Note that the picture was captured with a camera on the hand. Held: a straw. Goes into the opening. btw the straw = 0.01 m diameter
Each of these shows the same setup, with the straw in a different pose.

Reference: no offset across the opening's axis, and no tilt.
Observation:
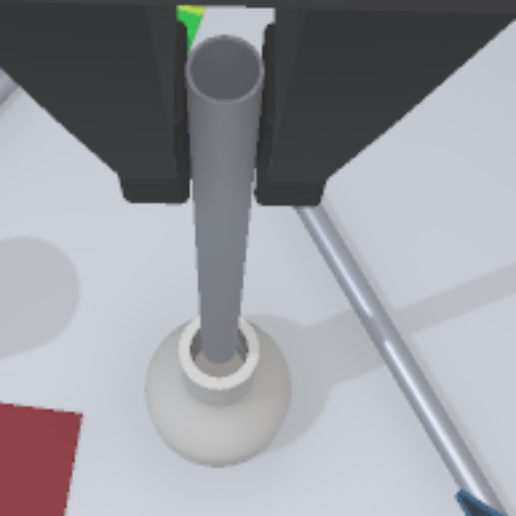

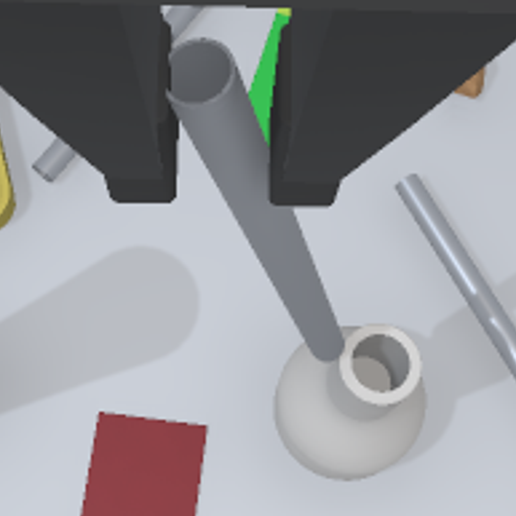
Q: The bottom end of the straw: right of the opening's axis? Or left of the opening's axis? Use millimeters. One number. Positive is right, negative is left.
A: -15.4
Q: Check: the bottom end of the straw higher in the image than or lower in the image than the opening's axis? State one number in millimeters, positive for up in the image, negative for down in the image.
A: 4.7

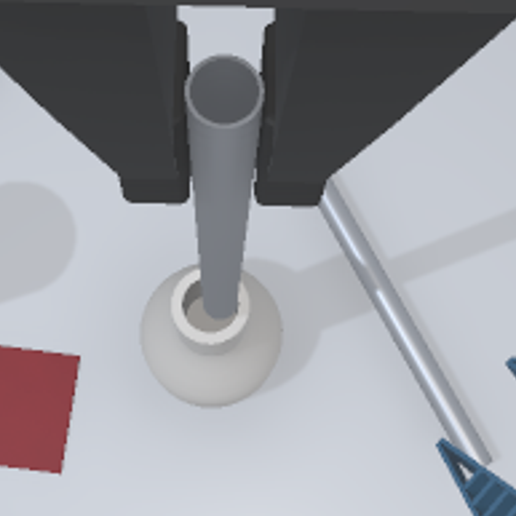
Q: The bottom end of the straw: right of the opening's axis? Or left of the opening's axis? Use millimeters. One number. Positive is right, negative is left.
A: 2.8
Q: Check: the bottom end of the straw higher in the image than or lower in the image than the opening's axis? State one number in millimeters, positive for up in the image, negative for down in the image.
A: -0.7

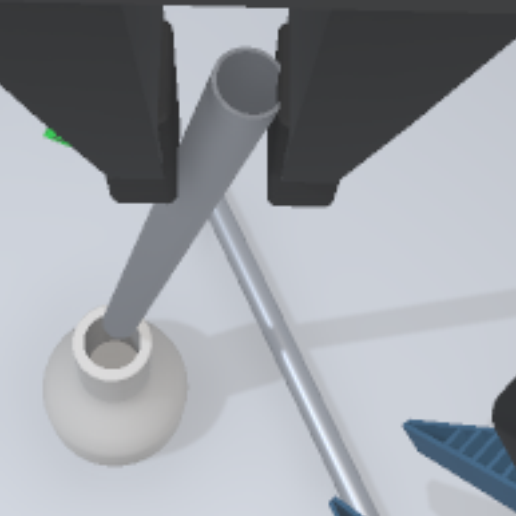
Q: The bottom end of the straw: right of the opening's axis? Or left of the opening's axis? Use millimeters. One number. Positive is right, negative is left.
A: 2.6
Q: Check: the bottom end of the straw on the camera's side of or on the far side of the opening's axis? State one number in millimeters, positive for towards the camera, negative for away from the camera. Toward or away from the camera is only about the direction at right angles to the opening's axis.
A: -2.3
